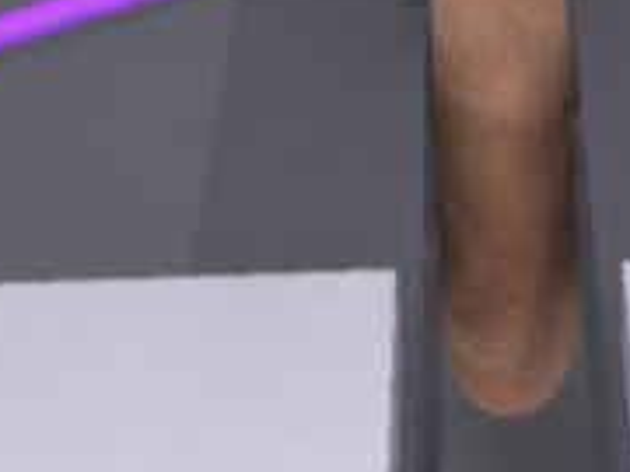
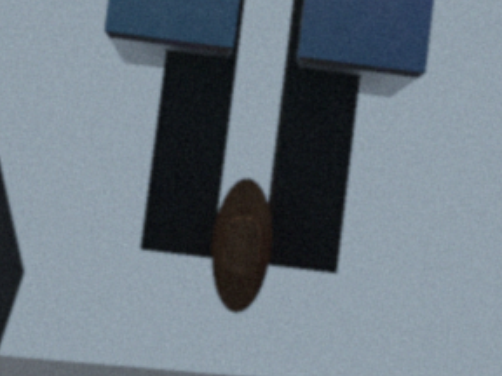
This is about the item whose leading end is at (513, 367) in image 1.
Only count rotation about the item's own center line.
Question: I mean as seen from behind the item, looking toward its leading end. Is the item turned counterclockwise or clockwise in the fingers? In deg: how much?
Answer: 1.9 deg clockwise
